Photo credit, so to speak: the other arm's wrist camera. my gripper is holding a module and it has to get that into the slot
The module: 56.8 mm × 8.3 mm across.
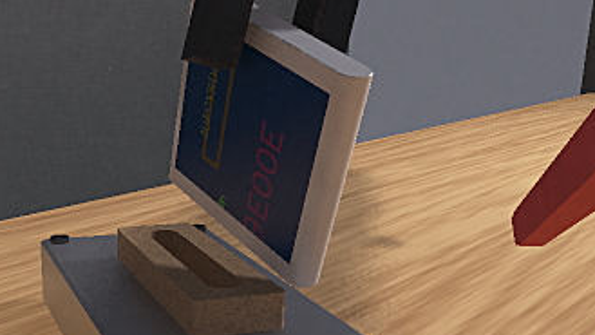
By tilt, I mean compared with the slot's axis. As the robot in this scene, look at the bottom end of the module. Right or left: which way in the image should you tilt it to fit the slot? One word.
right
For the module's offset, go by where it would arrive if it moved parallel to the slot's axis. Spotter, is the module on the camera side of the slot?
Yes
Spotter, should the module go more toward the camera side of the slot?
No
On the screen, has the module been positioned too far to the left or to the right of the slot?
It has been positioned too far to the right.
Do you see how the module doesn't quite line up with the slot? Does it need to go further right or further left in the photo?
It needs to go further left.
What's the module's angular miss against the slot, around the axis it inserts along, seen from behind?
17 degrees counterclockwise
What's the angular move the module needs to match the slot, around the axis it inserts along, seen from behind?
17 degrees clockwise
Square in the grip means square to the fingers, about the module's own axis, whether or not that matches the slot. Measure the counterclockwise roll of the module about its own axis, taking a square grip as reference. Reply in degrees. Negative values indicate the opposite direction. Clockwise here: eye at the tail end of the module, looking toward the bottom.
23
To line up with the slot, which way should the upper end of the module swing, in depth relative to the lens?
Away from the lens
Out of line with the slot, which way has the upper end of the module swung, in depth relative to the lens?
Toward the lens
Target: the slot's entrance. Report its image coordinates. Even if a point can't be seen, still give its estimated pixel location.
(190, 255)
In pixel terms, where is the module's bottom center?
(238, 225)
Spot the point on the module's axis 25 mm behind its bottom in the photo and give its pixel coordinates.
(254, 137)
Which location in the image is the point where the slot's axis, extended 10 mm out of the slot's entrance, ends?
(191, 218)
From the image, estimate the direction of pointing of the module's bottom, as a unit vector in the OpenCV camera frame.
[-0.10, 0.80, 0.59]
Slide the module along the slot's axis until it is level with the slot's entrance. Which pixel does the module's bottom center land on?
(237, 261)
